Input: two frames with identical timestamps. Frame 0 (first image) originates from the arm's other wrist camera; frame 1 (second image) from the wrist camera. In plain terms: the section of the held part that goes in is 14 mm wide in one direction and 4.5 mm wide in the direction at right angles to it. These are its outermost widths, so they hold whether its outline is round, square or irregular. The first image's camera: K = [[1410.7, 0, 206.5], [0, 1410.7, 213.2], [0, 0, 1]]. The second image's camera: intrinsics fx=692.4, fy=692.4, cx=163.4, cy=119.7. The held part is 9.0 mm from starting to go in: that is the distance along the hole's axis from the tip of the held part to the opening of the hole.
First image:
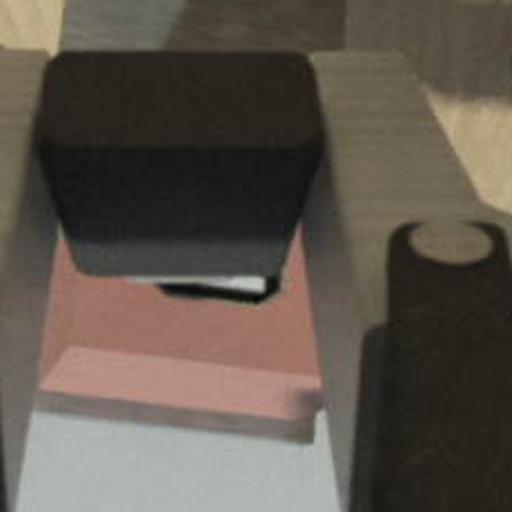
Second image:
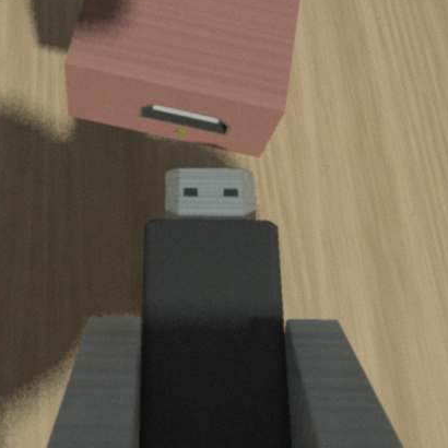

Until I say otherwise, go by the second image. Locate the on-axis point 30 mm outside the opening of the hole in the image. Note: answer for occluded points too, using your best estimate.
(148, 295)

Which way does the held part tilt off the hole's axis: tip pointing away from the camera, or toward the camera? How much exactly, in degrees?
0 degrees

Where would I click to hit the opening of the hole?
(184, 118)

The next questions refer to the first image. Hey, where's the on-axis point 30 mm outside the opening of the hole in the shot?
(286, 210)

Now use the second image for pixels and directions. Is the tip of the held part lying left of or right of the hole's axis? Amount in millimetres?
right, 5.6 mm

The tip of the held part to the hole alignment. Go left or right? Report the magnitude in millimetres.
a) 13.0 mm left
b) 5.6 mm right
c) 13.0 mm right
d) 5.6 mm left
d

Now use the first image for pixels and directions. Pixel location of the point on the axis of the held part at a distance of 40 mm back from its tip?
(179, 140)

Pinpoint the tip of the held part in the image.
(179, 260)

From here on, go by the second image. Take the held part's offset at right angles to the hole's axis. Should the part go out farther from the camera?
Yes

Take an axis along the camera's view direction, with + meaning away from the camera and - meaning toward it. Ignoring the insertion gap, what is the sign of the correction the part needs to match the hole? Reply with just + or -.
+

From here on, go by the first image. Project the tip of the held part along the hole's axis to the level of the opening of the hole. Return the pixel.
(163, 277)

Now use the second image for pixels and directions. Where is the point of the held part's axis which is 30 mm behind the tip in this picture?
(213, 370)

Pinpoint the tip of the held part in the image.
(209, 172)

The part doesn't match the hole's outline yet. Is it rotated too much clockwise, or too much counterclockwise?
It's rotated too much counterclockwise.

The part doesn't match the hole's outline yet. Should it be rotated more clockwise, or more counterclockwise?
It should be rotated more clockwise.

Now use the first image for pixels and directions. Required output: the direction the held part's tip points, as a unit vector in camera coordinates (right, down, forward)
[-0.02, 0.25, 0.97]

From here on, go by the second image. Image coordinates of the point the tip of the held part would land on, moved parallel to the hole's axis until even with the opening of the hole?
(218, 123)

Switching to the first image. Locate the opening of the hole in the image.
(215, 276)

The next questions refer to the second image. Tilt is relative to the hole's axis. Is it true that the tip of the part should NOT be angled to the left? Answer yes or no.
yes

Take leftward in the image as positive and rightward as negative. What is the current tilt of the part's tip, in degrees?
11°

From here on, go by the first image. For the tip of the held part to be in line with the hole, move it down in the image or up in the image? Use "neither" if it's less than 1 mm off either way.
neither
